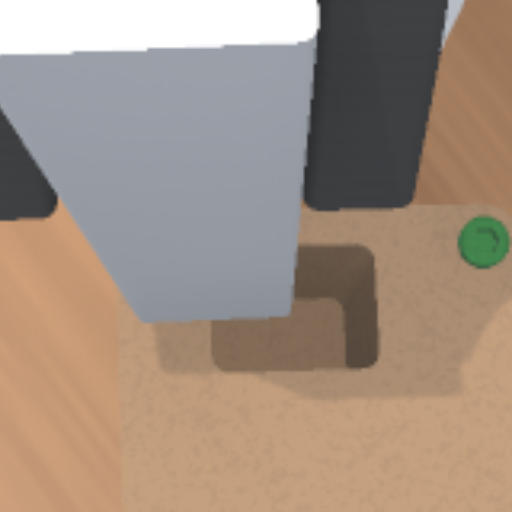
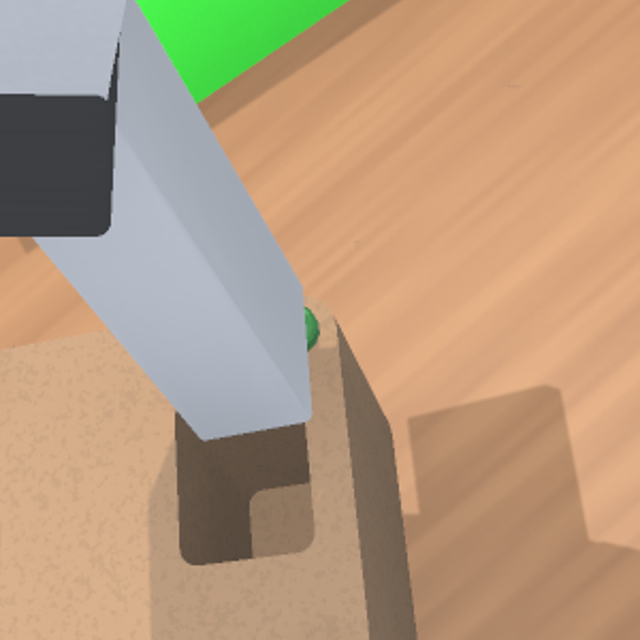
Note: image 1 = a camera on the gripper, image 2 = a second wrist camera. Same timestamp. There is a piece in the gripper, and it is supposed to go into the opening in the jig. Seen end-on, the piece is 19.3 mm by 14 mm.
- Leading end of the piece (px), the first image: (212, 264)
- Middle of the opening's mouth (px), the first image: (293, 307)
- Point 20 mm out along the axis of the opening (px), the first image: (308, 274)
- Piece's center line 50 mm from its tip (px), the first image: (189, 166)
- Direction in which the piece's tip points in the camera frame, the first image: [0.01, 0.09, 1.00]
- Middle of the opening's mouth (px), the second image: (241, 472)
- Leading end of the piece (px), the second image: (251, 359)
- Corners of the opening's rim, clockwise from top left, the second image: (173, 401), (301, 379), (316, 550), (180, 568)
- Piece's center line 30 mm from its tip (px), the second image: (157, 225)
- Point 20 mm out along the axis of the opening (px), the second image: (191, 409)
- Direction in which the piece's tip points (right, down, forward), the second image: [0.40, 0.50, 0.76]
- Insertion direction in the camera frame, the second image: [0.36, 0.45, 0.82]
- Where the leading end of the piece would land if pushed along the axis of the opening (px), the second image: (269, 386)
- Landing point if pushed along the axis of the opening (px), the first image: (210, 278)
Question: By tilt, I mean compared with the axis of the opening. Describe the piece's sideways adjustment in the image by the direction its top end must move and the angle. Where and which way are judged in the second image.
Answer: Right, 3°
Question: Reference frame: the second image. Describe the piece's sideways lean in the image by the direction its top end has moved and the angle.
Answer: Left, 3°
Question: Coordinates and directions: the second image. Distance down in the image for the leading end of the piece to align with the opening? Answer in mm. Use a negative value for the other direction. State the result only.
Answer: 10.8
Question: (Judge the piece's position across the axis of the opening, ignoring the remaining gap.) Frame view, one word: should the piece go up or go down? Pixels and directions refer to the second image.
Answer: down
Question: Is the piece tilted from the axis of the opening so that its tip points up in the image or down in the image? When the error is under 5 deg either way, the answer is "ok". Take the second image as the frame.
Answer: ok
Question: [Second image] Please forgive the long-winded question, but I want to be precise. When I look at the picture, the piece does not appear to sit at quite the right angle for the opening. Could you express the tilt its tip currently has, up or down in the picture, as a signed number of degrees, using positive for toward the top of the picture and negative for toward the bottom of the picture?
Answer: -4°
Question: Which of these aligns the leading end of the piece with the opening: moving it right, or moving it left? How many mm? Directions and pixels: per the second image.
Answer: Left, 4.0 mm
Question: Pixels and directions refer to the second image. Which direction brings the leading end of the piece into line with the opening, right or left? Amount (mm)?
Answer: Left, 4.0 mm
